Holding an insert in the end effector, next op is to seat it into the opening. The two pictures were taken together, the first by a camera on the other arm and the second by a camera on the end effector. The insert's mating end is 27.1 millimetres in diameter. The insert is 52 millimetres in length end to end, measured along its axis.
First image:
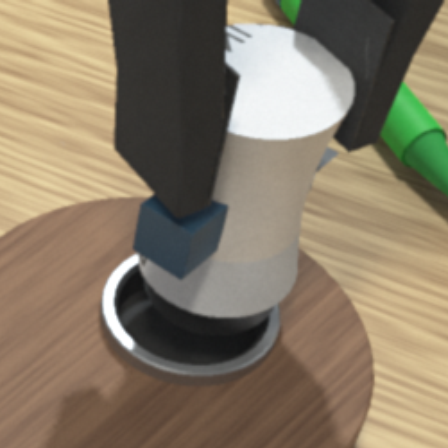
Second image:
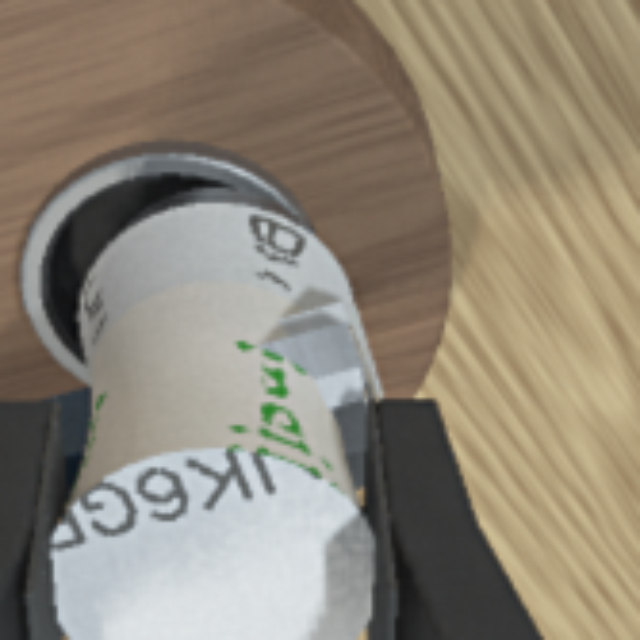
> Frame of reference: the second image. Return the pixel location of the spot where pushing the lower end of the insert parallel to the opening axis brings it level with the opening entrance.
(217, 277)
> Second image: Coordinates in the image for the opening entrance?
(172, 288)
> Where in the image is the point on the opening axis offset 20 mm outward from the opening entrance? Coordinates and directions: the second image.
(167, 387)
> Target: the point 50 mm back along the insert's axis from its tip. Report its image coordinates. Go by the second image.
(214, 568)
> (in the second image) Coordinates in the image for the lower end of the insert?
(217, 282)
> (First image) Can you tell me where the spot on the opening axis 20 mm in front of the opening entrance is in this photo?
(208, 234)
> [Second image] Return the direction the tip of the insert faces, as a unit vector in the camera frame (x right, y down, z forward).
[-0.02, -0.56, 0.83]
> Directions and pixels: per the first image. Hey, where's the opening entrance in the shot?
(191, 306)
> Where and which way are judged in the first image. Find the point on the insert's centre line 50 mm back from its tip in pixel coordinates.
(259, 86)
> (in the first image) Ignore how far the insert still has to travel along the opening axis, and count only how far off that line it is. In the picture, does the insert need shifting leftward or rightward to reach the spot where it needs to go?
It needs shifting leftward.
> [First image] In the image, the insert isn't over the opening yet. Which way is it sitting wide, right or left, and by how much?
Right, 2.8 mm
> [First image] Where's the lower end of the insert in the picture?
(209, 288)
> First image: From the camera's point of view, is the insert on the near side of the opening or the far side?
The far side.
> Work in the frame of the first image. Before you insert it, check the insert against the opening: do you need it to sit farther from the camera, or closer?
Closer
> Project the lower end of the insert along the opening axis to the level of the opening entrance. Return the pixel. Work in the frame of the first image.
(208, 292)
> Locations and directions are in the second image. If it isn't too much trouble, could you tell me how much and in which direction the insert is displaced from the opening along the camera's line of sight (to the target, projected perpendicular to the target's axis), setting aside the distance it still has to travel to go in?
1.8 mm toward the camera
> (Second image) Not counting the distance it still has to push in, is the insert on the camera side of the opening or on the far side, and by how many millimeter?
On the camera side, 1.8 mm.
